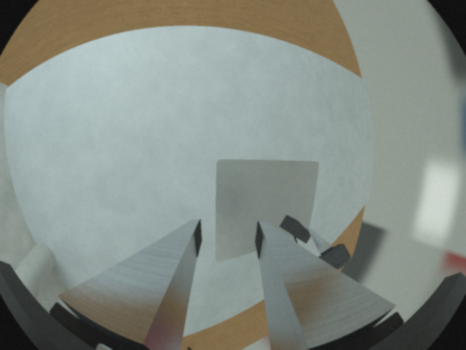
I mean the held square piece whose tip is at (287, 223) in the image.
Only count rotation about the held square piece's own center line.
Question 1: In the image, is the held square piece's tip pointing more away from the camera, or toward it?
Toward

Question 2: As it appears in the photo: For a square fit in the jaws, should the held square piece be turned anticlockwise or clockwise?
Clockwise

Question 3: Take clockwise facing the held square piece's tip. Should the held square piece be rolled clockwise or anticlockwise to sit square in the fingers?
Clockwise
